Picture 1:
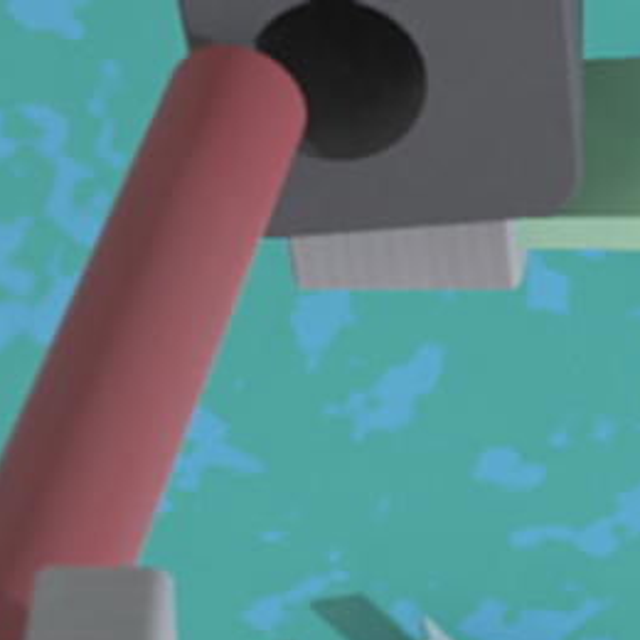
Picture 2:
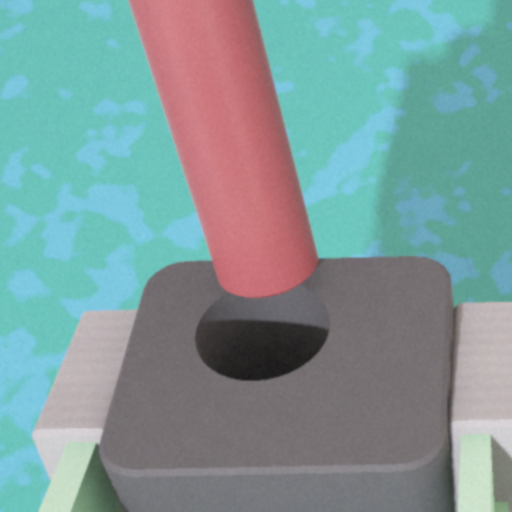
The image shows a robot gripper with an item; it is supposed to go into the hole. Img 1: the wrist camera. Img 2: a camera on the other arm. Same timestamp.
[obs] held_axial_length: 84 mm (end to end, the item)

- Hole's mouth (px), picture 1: (335, 82)
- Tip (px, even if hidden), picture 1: (238, 99)
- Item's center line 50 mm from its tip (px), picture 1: (27, 604)
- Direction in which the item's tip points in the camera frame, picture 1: [0.25, -0.76, 0.60]
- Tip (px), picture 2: (269, 271)
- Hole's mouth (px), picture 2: (262, 329)
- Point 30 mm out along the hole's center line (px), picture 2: (197, 85)
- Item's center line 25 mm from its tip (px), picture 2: (206, 51)
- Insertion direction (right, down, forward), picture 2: [0.02, 0.68, 0.74]
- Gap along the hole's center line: 1 mm
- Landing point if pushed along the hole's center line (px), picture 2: (271, 278)
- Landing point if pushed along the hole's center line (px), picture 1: (239, 91)
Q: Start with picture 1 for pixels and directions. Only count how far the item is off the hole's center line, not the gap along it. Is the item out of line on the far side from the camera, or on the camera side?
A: On the far side from the camera, 2 mm.
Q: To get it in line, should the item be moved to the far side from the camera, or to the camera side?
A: To the camera side, 2 mm.
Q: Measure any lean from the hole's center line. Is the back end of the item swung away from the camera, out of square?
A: Yes
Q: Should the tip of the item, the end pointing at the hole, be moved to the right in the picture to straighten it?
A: No
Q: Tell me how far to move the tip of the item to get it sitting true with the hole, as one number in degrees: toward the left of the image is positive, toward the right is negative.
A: 8°
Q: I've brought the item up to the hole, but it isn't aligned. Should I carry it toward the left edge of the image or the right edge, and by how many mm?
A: The right edge, 7 mm
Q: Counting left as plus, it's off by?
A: 7 mm
